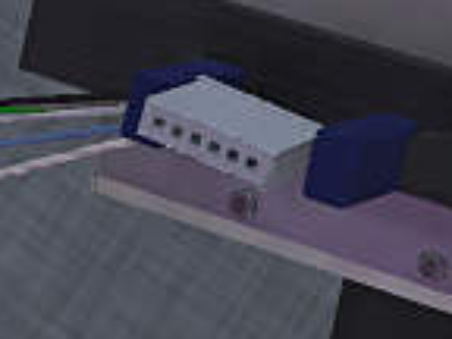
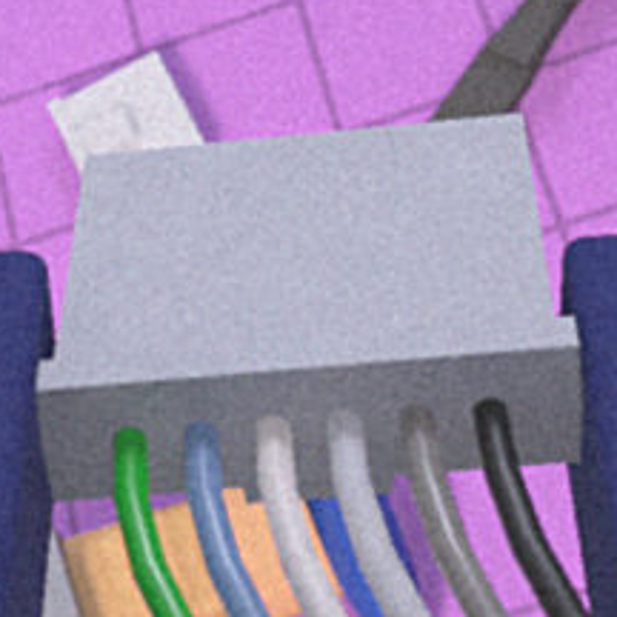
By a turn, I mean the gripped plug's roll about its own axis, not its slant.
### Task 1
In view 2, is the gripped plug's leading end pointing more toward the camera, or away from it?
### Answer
away
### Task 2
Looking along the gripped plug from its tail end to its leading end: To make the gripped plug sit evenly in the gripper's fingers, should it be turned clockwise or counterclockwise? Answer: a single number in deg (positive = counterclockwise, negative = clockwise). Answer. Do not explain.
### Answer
-5
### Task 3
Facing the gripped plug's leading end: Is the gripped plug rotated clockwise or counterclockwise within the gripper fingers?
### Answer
clockwise
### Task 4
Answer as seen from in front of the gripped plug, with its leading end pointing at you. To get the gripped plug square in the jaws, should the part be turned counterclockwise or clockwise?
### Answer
counterclockwise
